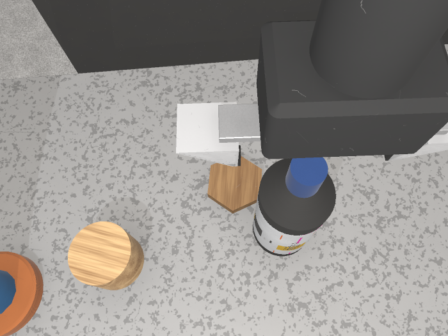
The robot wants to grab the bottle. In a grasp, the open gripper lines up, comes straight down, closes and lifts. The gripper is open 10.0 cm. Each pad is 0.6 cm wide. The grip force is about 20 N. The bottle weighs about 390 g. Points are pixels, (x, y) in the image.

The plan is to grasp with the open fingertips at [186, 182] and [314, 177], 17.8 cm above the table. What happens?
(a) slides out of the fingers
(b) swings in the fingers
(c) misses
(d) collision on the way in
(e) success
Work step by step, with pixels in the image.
Way in: a finger hits the bottle at [320, 164].
Answer: d
